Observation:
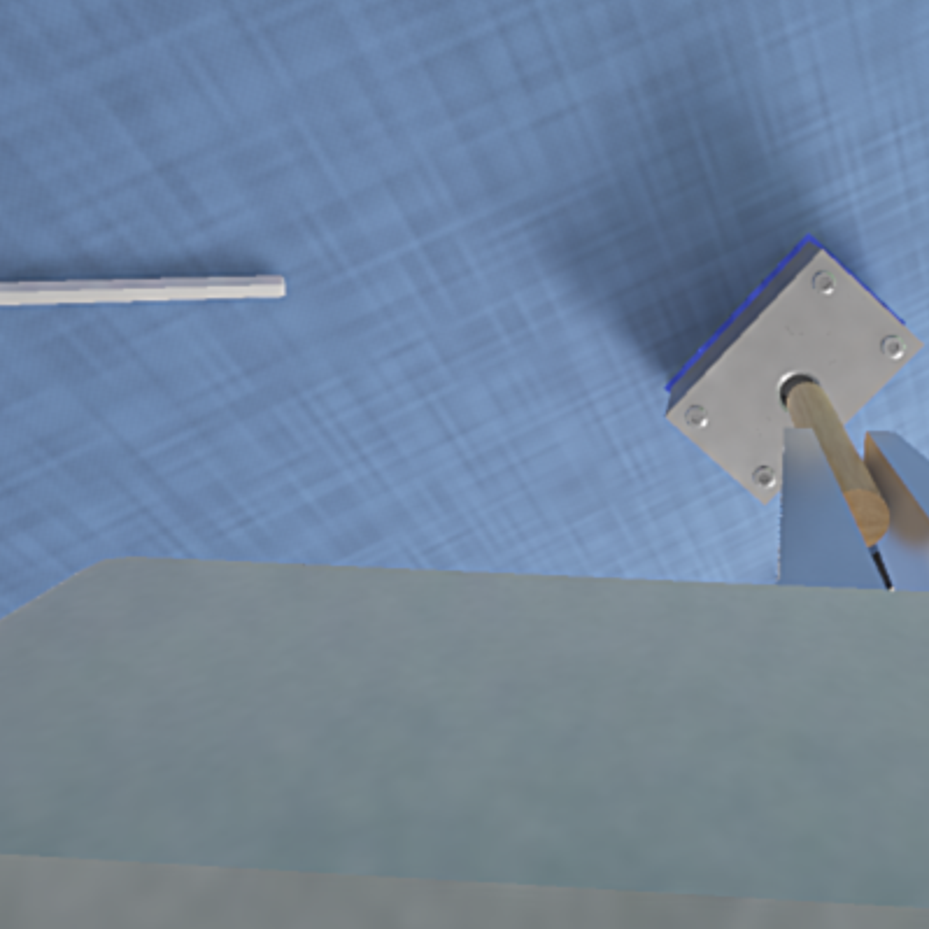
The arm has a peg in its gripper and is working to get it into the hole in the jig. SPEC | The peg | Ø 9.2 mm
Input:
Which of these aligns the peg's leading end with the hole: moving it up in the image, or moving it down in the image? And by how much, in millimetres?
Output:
Down, 2.5 mm
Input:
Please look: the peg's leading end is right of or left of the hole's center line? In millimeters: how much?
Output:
Right, 0.1 mm
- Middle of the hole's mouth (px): (798, 393)
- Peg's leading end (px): (807, 402)
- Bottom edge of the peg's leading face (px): (806, 422)
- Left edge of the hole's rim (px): (779, 393)
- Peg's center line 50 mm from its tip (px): (838, 475)
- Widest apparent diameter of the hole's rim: 39 px
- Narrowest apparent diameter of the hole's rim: 37 px
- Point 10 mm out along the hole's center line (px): (802, 403)
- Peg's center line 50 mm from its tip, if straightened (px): (837, 475)
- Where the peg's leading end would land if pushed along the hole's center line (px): (799, 383)
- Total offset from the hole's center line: 2.5 mm
